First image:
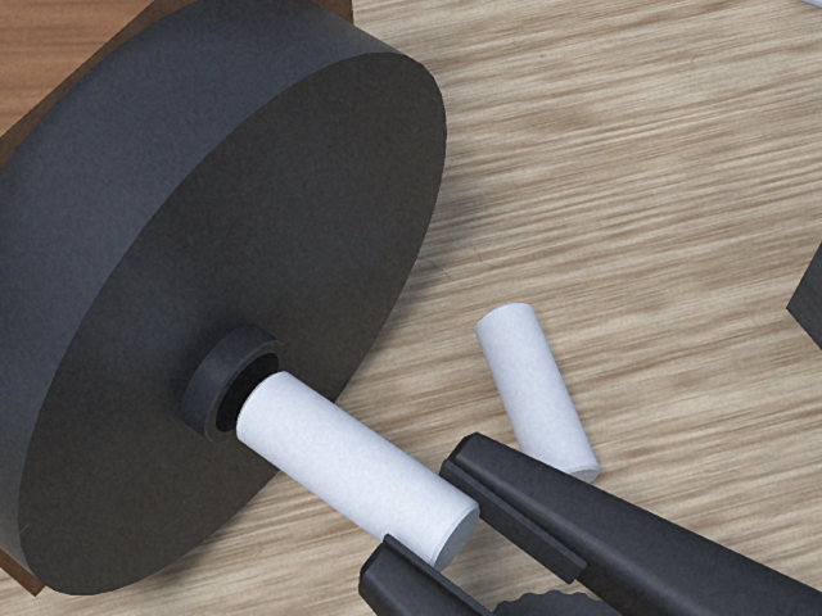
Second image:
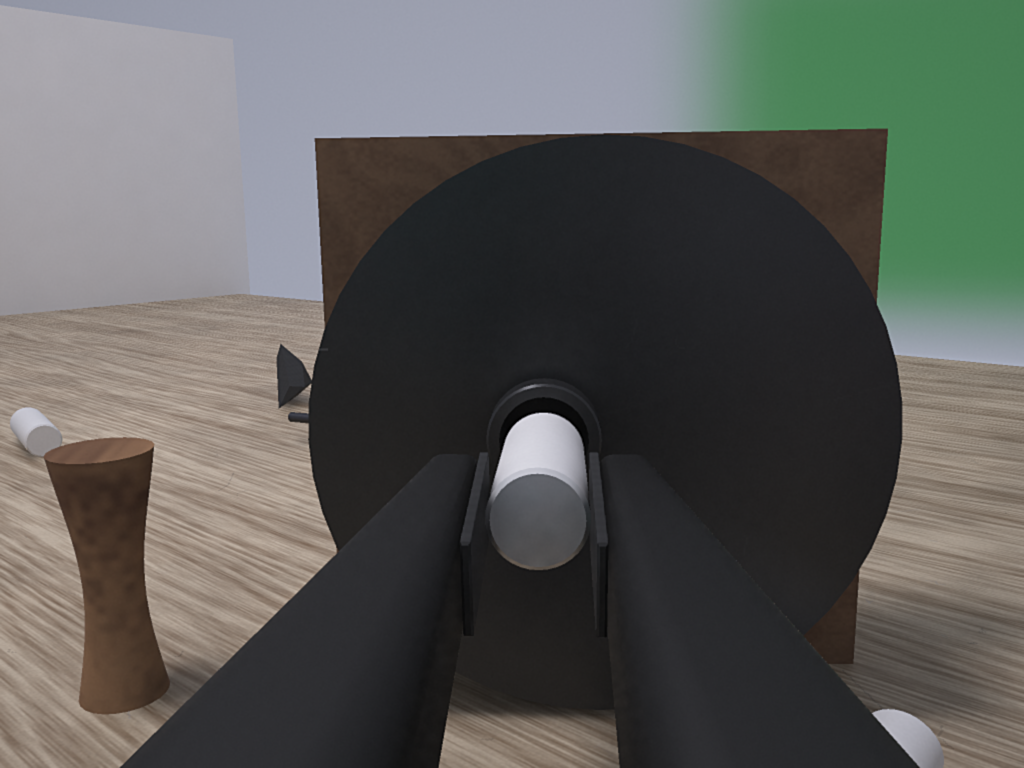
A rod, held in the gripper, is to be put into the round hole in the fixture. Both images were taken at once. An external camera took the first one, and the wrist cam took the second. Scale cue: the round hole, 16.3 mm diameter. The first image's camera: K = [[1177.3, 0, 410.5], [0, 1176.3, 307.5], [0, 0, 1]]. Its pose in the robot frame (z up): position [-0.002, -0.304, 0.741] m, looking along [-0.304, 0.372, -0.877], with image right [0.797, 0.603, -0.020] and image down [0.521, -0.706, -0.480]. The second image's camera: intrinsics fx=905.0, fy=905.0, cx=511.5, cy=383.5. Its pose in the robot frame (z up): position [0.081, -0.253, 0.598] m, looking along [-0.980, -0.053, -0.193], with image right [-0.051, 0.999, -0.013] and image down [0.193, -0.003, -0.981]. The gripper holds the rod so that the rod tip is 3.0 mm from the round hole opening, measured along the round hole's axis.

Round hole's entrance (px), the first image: [247, 392]
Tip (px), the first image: [261, 404]
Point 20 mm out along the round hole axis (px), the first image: [338, 457]
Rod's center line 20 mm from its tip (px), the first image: [352, 468]
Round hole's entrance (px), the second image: [543, 441]
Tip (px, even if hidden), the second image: [543, 451]
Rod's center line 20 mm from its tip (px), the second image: [541, 479]
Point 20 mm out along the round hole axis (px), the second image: [541, 473]
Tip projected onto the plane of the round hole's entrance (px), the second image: [544, 446]
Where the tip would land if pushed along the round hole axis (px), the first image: [248, 395]

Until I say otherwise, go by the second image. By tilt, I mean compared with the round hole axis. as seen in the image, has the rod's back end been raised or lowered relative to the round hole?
it's been raised.

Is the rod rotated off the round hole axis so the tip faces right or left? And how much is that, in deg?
0 deg

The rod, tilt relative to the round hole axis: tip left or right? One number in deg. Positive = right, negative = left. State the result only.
0

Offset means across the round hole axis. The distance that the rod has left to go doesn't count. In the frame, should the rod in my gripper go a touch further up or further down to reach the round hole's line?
up

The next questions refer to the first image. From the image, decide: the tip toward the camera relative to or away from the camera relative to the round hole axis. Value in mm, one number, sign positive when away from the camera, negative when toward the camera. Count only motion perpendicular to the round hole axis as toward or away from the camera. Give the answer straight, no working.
1.1

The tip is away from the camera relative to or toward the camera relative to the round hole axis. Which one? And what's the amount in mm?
1.1 mm away
